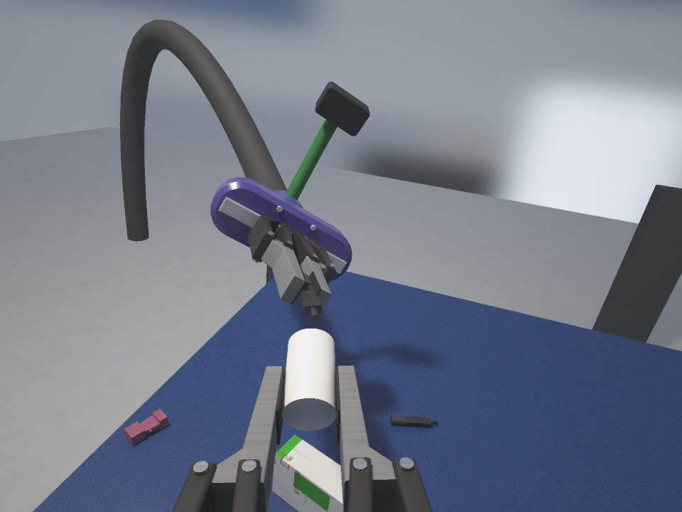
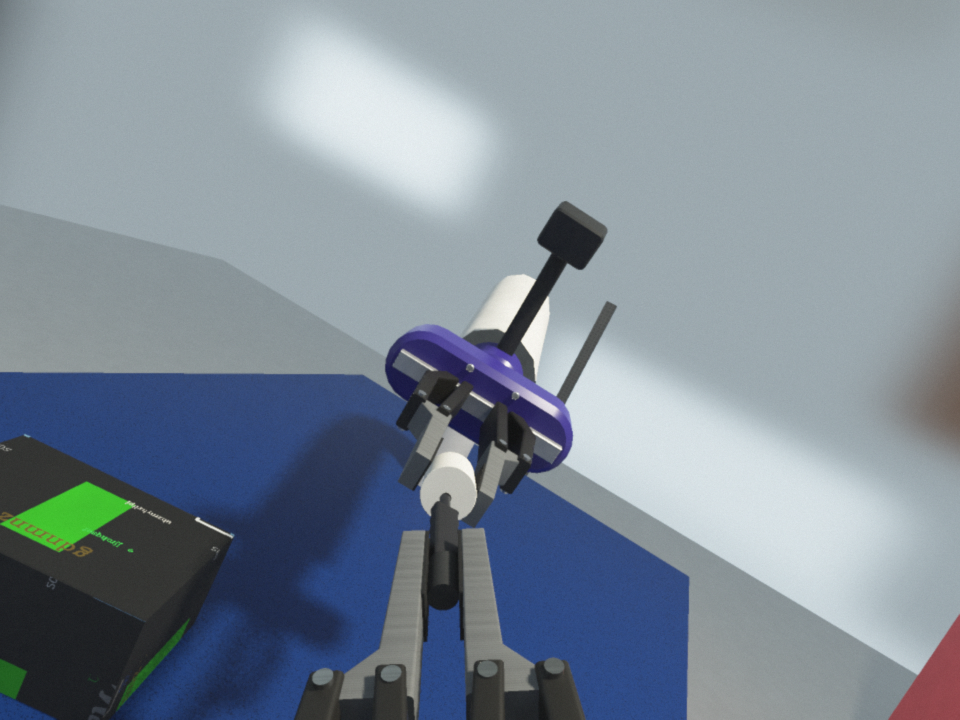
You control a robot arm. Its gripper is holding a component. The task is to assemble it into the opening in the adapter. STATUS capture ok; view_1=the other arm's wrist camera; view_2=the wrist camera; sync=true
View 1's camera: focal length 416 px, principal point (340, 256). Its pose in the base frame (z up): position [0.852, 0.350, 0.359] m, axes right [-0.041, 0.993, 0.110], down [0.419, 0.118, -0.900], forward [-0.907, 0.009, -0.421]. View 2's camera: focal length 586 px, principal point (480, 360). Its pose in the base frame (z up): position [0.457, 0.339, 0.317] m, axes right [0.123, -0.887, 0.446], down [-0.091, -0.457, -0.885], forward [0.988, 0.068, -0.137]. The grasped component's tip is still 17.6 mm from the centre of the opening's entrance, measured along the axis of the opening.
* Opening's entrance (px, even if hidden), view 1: (311, 347)
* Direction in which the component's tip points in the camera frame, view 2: [-0.05, -0.31, 0.95]

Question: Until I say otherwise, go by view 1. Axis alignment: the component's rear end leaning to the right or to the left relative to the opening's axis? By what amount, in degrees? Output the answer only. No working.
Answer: Left, 10°

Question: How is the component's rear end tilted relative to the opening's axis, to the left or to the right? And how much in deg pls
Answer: Left, 10°

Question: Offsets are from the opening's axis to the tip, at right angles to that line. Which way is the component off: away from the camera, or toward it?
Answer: toward

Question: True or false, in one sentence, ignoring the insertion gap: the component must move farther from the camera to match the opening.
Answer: True, it must move farther from the camera.
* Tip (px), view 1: (315, 317)
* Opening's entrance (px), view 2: (445, 498)
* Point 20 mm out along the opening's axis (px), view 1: (312, 319)
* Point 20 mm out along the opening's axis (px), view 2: (444, 510)
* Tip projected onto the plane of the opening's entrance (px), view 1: (315, 342)

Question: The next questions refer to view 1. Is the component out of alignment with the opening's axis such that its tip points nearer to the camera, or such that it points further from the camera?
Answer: Nearer

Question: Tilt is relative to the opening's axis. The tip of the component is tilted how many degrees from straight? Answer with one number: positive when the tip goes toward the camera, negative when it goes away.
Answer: +16°
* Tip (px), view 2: (444, 498)
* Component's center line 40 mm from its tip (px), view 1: (305, 288)
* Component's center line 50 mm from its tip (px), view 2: (443, 589)
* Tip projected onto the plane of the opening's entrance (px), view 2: (445, 488)
